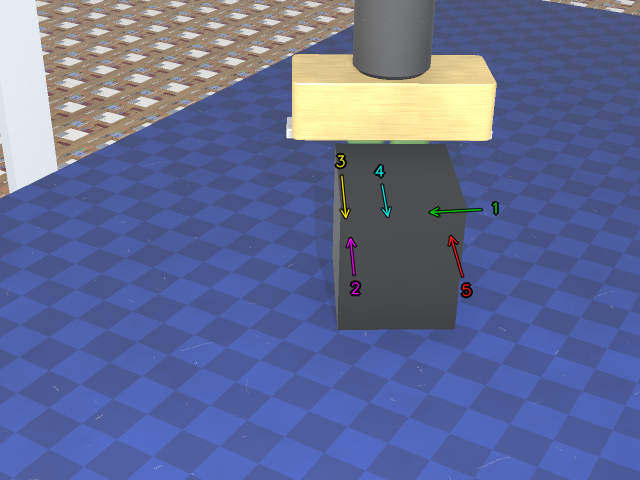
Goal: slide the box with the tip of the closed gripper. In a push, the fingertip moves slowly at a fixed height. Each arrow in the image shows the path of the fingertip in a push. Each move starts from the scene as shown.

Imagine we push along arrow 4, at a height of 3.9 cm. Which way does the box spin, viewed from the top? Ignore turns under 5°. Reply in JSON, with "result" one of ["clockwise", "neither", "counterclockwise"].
{"result": "neither"}

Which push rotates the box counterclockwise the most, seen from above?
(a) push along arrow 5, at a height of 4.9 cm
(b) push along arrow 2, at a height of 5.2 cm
(a)
